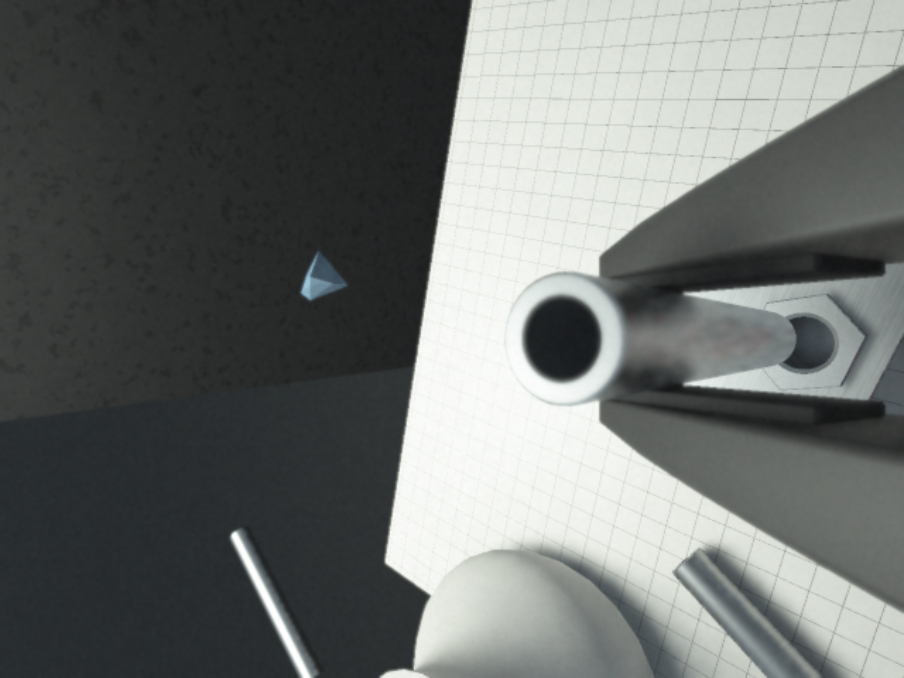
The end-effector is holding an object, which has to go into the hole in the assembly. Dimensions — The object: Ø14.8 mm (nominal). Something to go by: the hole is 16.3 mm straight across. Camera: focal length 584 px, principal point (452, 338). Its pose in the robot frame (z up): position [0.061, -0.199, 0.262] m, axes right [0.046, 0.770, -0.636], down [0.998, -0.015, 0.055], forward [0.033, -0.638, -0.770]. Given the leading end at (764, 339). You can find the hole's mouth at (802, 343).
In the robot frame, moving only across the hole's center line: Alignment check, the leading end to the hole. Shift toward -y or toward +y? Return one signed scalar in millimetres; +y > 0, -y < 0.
4
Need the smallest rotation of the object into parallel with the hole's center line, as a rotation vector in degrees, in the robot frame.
[2, 3, 0]
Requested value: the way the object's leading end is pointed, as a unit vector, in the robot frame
[0.05, -0.03, -1.00]
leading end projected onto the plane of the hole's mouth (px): (788, 333)
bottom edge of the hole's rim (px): (801, 369)
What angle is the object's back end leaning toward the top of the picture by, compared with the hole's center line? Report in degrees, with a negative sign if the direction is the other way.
3
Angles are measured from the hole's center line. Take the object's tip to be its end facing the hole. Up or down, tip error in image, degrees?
Down 3°
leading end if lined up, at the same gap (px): (780, 351)
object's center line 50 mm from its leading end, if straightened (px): (707, 352)
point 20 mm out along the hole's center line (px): (789, 347)
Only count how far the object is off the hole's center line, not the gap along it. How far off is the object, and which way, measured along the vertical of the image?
3 mm toward the top
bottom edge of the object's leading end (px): (762, 366)
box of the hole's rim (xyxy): [772, 316, 834, 370]
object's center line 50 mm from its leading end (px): (715, 339)
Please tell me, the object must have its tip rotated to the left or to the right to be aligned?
To the right.
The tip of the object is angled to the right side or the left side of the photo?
It is angled to the left side.
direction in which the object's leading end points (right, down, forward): [0.61, 0.00, 0.79]
